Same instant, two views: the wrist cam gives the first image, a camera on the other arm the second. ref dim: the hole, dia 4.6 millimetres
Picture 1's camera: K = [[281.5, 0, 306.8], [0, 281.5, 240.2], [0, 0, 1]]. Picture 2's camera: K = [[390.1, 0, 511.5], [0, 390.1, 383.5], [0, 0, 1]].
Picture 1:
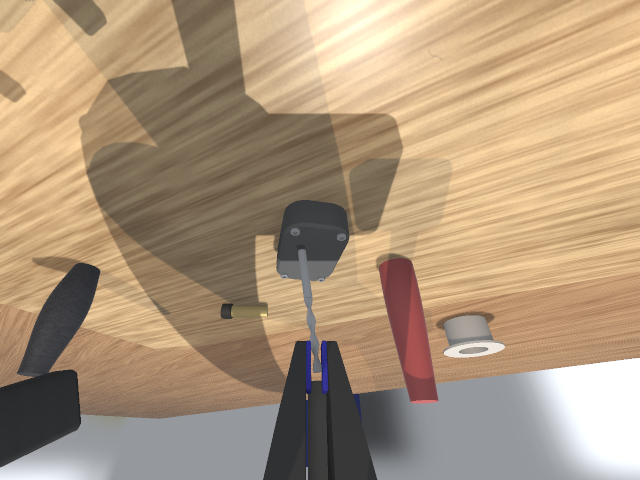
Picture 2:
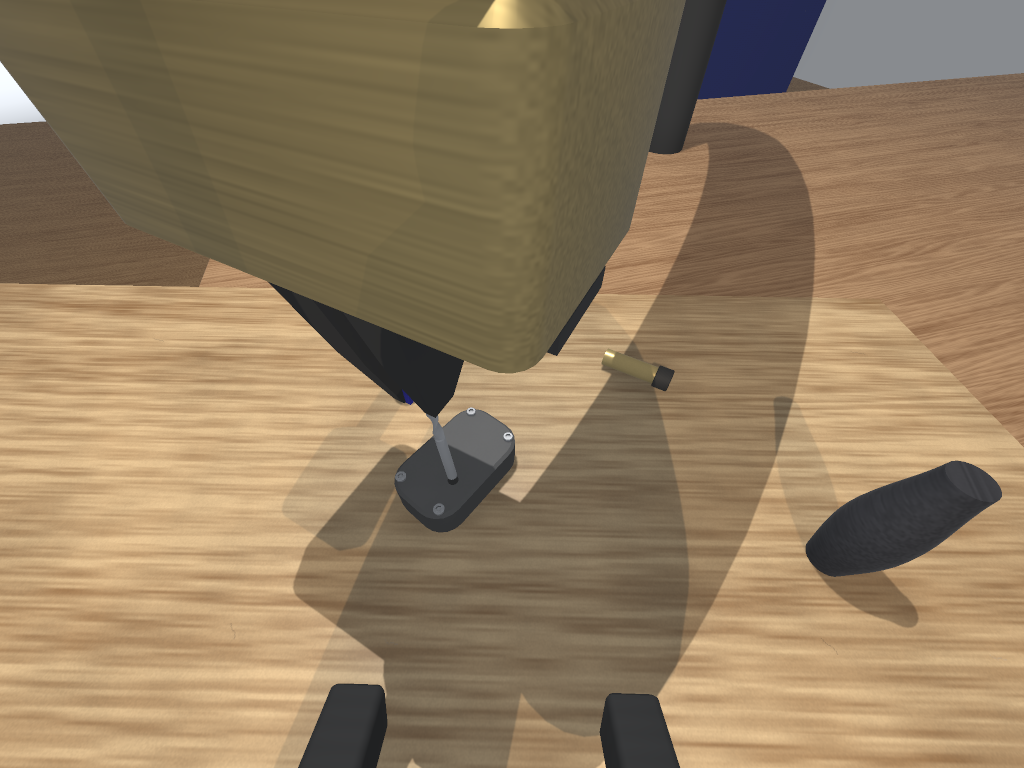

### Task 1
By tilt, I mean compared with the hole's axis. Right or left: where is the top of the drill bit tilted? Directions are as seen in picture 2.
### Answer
left
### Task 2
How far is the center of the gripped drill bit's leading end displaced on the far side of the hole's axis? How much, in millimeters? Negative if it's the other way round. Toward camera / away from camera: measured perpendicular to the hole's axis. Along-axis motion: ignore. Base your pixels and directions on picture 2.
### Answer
0.8
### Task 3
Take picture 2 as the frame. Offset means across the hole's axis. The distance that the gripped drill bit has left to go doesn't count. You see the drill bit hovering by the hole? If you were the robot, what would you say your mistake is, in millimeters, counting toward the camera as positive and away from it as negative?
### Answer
-0.8 mm
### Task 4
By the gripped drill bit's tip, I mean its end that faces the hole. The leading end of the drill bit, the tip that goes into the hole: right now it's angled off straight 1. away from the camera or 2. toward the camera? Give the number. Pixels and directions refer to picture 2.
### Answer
2
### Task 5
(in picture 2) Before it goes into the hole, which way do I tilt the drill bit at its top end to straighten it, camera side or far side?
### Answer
Camera side
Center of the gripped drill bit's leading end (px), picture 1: [301, 250]
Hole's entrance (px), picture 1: [300, 247]
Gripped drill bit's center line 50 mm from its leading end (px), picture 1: [315, 352]
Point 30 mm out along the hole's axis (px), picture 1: [299, 301]
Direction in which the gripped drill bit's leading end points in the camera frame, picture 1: [-0.13, -0.83, 0.54]
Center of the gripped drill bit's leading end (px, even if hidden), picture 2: [452, 476]
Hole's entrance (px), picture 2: [453, 479]
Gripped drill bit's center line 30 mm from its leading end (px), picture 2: [437, 430]
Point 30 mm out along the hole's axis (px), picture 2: [444, 441]
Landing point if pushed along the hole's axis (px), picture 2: [452, 478]
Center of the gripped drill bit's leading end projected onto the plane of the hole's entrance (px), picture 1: [301, 247]
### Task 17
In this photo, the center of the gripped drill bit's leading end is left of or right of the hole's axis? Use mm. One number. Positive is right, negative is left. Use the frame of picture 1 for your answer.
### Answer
0.5
